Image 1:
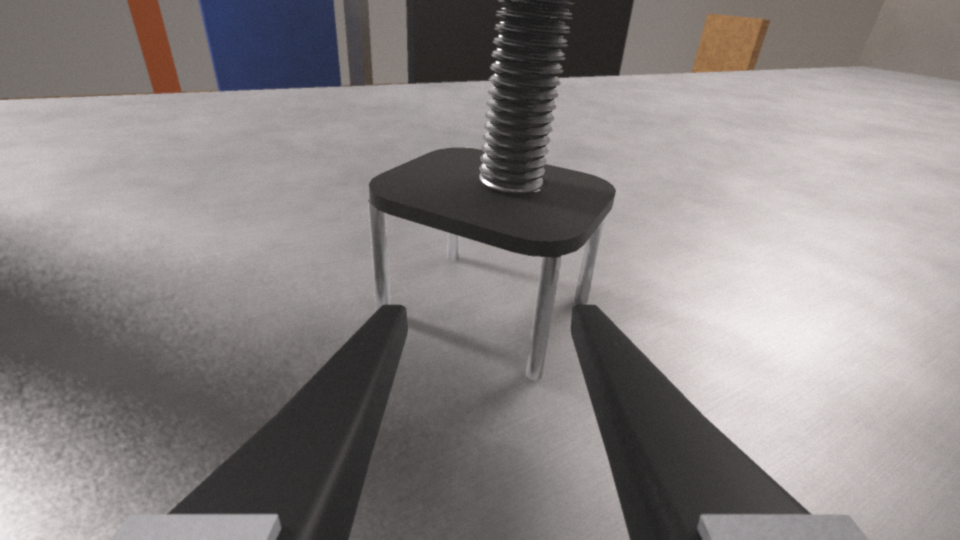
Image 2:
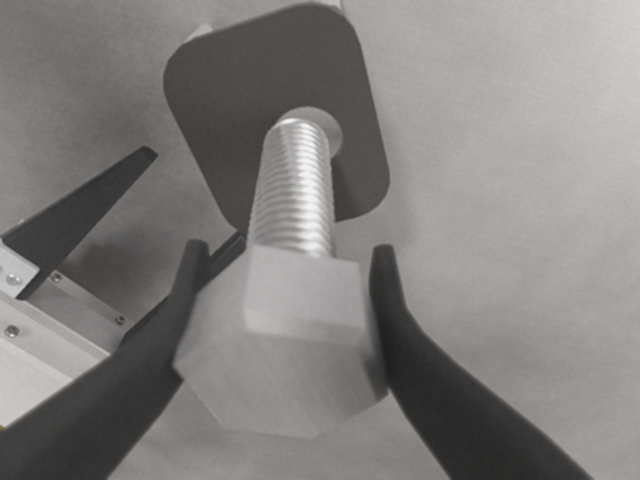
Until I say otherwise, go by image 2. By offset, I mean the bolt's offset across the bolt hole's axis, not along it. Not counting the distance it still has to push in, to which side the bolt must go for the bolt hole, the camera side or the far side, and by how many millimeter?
To the camera side, 1.8 mm.

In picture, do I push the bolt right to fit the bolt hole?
Yes

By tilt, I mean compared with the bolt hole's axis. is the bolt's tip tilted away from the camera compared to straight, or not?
no

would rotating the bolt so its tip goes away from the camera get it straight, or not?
yes

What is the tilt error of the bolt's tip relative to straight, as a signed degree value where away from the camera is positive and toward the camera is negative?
-2.6°
